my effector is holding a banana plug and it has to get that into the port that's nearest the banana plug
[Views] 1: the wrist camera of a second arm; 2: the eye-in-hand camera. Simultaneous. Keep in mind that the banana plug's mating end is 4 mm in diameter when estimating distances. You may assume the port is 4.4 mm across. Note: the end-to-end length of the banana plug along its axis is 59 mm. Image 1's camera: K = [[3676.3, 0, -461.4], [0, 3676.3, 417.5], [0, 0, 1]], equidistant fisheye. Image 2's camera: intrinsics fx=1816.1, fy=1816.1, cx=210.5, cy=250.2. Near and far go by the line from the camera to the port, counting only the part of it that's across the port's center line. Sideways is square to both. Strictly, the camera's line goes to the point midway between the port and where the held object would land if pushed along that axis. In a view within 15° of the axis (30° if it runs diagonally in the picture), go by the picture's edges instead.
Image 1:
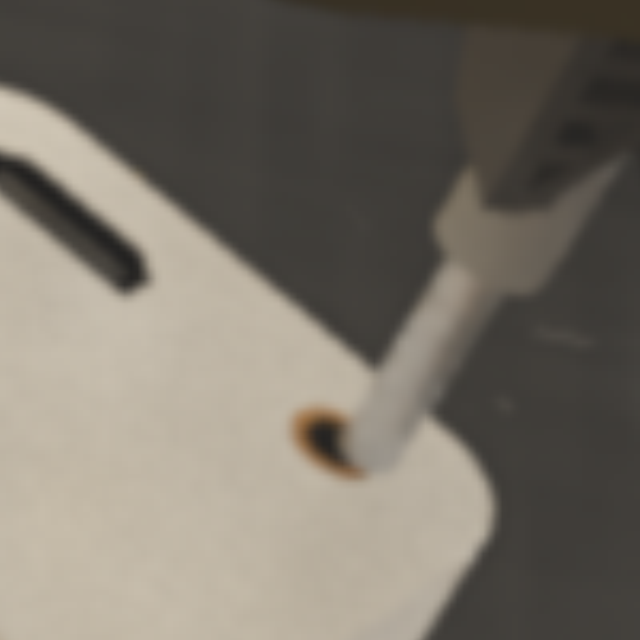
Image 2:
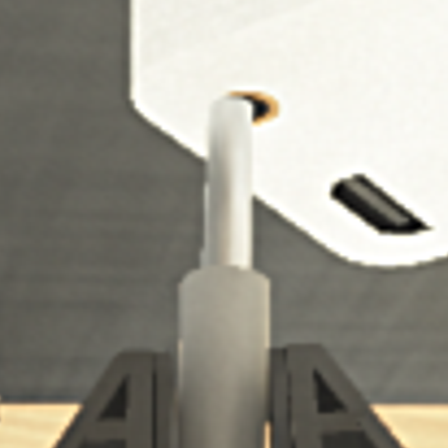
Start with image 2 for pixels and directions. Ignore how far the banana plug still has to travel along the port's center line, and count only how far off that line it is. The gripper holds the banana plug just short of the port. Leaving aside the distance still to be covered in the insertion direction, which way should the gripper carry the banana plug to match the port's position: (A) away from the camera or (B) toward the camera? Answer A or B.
A

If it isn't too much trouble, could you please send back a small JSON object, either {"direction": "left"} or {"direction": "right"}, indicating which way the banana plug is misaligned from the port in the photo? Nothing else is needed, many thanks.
{"direction": "left"}

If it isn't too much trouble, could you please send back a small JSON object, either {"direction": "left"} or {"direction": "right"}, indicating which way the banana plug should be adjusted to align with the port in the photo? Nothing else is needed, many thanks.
{"direction": "right"}

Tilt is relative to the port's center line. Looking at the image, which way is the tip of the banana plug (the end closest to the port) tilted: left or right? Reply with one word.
right

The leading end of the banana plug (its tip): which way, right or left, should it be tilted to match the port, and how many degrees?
Left, 2°

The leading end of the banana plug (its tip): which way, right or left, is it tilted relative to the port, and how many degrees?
Right, 2°
